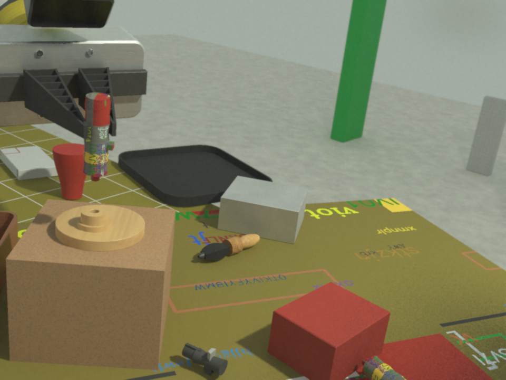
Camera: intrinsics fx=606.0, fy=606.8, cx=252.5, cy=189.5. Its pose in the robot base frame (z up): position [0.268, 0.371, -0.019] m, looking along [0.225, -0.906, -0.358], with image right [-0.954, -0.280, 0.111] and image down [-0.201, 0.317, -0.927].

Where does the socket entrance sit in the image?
(94, 211)
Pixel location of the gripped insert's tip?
(95, 179)
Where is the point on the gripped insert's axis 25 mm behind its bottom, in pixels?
(96, 143)
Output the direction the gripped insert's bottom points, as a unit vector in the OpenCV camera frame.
[-0.14, 0.89, 0.42]
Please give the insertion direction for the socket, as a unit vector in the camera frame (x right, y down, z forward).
[-0.11, 0.93, 0.36]
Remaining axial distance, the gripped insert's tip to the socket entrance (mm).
20.4 mm
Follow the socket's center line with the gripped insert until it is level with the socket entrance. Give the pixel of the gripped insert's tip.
(94, 209)
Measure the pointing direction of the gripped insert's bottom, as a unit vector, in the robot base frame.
[0.05, -0.06, -1.00]
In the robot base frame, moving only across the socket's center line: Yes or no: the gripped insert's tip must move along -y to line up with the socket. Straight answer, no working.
No
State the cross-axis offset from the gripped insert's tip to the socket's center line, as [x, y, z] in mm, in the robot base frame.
[-1.5, 2.8, 0.0]
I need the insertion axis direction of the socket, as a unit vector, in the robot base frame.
[0.00, 0.00, -1.00]
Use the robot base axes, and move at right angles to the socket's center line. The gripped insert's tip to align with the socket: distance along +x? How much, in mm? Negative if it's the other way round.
-1.5
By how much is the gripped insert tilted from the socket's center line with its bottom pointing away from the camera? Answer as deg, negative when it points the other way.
+5
